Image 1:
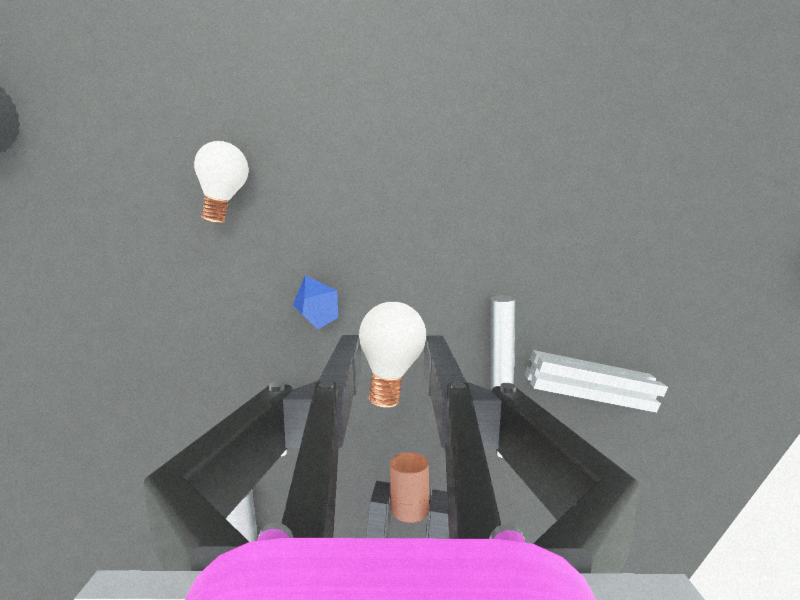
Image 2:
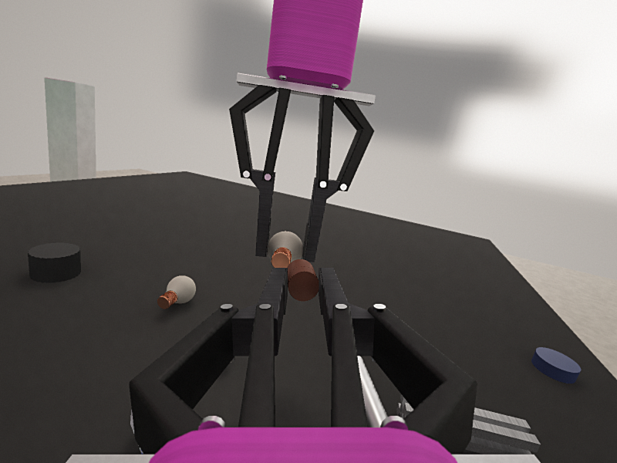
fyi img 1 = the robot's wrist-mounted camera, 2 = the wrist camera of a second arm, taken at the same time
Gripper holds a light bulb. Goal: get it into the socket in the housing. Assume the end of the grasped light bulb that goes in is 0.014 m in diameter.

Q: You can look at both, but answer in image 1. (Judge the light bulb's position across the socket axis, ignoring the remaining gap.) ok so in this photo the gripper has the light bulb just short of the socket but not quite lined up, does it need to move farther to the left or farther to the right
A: farther to the right
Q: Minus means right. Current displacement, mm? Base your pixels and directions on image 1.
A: 11.0 mm
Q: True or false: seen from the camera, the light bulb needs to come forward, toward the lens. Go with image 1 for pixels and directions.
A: True
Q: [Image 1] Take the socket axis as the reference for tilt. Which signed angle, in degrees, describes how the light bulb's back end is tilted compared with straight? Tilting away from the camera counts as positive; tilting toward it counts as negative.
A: -3°
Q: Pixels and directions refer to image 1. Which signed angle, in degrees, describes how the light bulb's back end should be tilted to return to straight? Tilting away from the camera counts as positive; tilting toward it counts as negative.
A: +3°
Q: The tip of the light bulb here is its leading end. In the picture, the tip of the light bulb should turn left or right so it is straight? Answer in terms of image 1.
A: right
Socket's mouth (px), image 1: [409, 462]
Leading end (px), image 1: [383, 400]
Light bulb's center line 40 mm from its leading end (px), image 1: [395, 316]
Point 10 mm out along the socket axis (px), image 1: [408, 442]
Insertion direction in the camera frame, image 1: [0.02, 0.99, 0.16]
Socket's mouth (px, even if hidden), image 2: [299, 272]
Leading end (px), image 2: [280, 261]
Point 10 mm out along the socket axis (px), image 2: [298, 267]
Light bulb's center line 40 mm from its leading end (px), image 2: [286, 246]
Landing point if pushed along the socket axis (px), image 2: [282, 274]
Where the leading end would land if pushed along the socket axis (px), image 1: [385, 460]
